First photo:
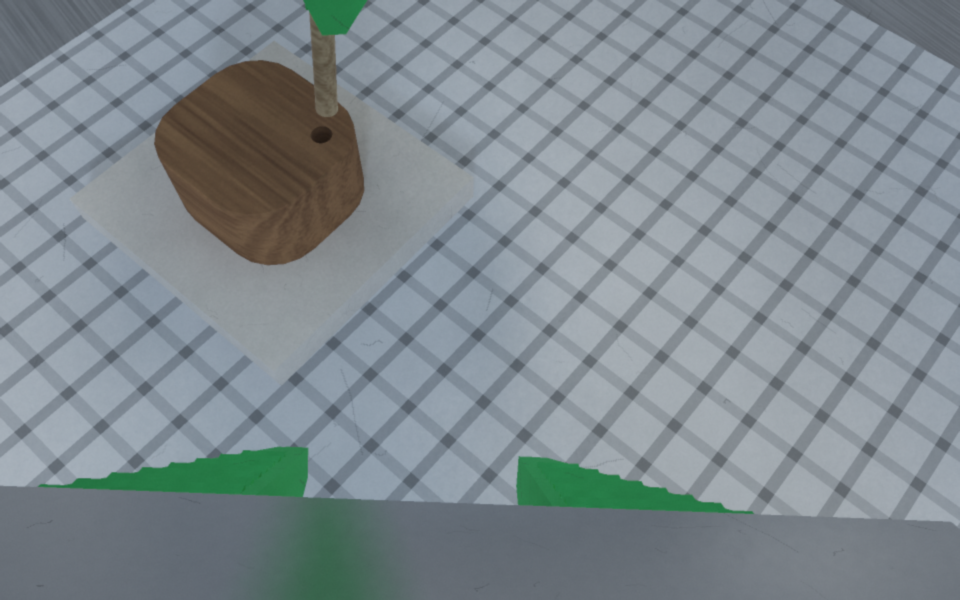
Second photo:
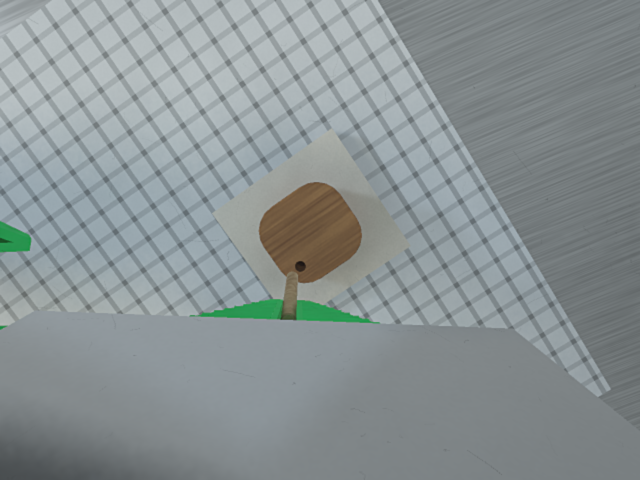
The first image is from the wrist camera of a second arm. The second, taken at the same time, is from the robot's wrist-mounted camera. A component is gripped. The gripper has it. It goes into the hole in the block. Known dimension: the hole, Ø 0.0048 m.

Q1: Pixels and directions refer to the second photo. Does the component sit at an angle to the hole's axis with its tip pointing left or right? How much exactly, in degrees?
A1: 3° left
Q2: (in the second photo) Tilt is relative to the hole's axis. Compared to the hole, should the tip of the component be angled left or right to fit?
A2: Right.
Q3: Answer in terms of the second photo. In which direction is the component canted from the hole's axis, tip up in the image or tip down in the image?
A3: Up
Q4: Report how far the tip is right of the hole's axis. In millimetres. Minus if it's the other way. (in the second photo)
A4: -2.6
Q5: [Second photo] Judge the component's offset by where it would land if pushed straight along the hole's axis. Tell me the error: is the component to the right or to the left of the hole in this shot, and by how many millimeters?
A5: To the left, 2.6 millimeters
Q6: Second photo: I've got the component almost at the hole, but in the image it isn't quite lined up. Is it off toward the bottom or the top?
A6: bottom
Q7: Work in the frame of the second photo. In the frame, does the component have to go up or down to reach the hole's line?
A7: It has to go up in the frame.
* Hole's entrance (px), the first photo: (321, 134)
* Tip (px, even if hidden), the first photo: (326, 110)
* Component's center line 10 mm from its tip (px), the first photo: (324, 73)
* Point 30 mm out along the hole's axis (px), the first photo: (296, 31)
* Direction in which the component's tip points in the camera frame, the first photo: [-0.12, 0.53, 0.84]
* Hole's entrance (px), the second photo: (300, 266)
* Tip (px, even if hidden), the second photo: (292, 276)
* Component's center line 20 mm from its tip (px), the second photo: (290, 296)
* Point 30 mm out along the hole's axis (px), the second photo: (294, 282)
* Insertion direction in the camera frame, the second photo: [0.00, -0.11, 0.99]
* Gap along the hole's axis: 10.1 mm
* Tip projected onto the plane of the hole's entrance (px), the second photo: (294, 271)
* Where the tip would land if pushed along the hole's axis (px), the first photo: (333, 141)
